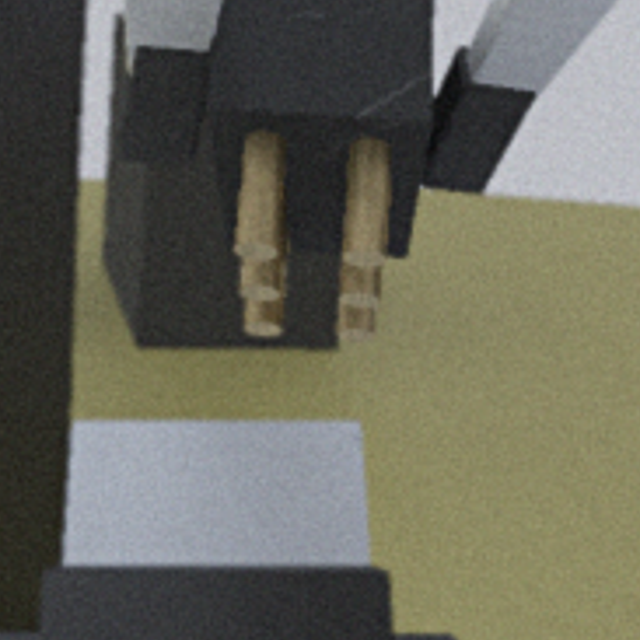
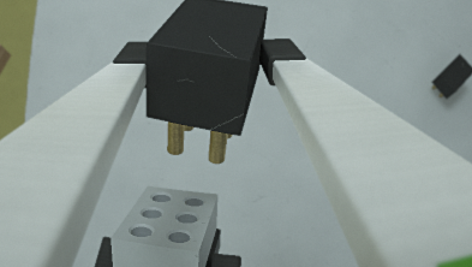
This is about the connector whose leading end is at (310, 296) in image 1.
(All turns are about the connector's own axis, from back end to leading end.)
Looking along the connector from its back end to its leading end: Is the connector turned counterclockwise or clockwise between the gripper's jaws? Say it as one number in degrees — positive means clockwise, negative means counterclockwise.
14
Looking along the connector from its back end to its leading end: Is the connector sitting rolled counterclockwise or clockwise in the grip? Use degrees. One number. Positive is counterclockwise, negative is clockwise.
-14
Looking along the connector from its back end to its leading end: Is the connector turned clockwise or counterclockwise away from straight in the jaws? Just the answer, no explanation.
Clockwise
